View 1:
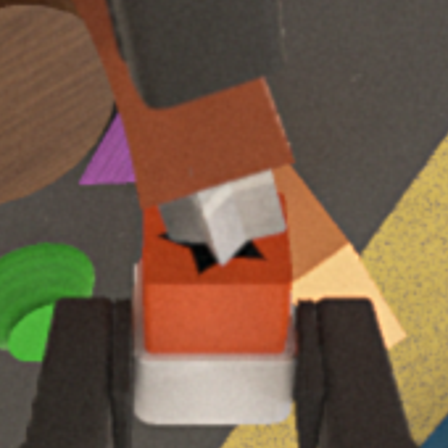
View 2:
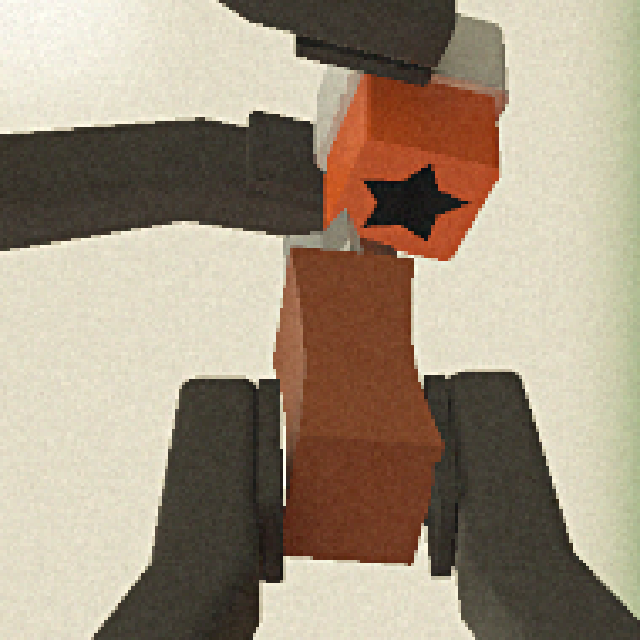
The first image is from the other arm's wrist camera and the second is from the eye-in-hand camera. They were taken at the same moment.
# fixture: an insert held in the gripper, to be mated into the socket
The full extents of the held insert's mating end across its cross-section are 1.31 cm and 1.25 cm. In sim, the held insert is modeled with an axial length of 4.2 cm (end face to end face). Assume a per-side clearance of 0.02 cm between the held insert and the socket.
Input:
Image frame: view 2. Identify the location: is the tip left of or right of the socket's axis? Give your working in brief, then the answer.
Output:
Tip at (336, 255), socket at (410, 203)
Gap along the axis ≈ 9.8 mm
Pushed straight in, it lands at (338, 193)
Its miss has a component of 72.5 px left
Scale that way ≈ 8.35 px/mm
Offset = 72.5 / 8.35 = 8.7 mm
Answer: left
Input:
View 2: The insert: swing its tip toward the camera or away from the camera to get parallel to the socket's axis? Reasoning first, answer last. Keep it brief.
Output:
If it were straight, the insert would be seen about 49° from end-on
It's seen about 34° from end-on
Its back end leans 49 - 34 = 15° toward the camera, so its tip points away from the camera
Answer: toward
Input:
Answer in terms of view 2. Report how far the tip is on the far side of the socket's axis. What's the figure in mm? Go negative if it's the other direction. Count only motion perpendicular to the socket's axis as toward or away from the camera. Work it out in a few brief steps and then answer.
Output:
View 2: tip at (336, 255), socket at (410, 203)
View 1: tip at (230, 222), socket at (216, 236)
Let g be the gap along the axis, d the offset away from view 2's camera, and s the offset to the right in view 2
s ≈ -8.7 mm
In view 2 it looks 5.7 mm out along the axis: 0.73 g + 0.68 d + 0.02 s = 5.7
In view 1 it looks 1.5 mm across the axis (right is positive): 0.93 d - 0.37 s = 1.5
Solving: g = 9.8 mm, d = -1.8 mm
Answer: -1.8
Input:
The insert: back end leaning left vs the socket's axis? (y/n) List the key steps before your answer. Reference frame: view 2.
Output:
Tip at (336, 255)
30 mm back along its center line: (351, 422)
If it were straight, that would be at (332, 472)
The difference has a component of 19.5 px right
At about 9.74 px/mm, that's 19.5 / 9.74 = 2.0 mm
Its back end leans asin(2.0 / 30) = 4° that way, so its tip points left
Answer: no
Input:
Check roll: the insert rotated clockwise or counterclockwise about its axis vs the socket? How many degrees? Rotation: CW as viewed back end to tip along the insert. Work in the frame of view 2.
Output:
counterclockwise, 8°
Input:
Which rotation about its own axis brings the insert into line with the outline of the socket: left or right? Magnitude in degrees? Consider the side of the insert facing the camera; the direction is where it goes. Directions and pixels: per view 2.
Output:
right, 8°
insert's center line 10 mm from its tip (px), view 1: (208, 153)
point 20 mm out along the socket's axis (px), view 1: (221, 98)
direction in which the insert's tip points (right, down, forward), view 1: [0.26, 0.65, 0.72]
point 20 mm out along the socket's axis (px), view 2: (412, 334)
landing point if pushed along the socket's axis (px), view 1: (227, 286)
